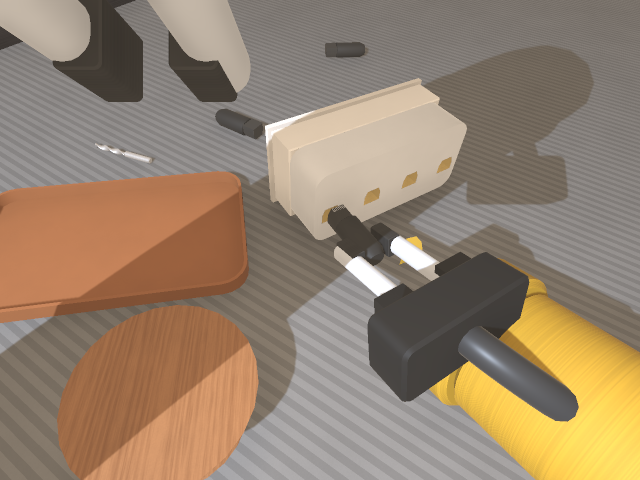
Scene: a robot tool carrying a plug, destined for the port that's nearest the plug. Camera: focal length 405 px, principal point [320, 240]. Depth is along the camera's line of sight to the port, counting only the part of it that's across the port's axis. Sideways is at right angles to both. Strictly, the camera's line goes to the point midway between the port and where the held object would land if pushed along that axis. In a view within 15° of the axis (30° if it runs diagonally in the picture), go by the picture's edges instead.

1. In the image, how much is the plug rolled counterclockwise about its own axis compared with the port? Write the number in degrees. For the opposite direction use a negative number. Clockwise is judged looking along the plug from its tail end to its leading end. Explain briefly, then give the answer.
Across its leading end, its midline runs from [327, 216] to [344, 209]
Matched to the port, that would run from [327, 216] to [344, 209]
So it's rolled about 0°
Answer: 0
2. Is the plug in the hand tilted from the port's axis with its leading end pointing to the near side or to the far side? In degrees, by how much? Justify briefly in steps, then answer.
Leading end at [336, 212]
50 mm back along its center line: [373, 257]
If it were straight, that would be at [375, 256]
The difference has a component of 0.5 px to the near side
At about 0.62 px/mm, that's 0.5 / 0.62 = 0.8 mm
Its tail end leans asin(0.8 / 50) = 1° that way, so its leading end points to the far side
Answer: far side, 1°
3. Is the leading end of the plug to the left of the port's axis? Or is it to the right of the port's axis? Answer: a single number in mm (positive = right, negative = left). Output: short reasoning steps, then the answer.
Leading end at [336, 212], port at [330, 213]
Gap along the axis ≈ 2.5 mm
Pushed straight in, it lands at [334, 210]
Its miss has a component of 4.8 px right
Scale that way ≈ 1.29 px/mm
Offset = 4.8 / 1.29 = 3.7 mm
Answer: 3.7
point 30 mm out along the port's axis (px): [352, 239]
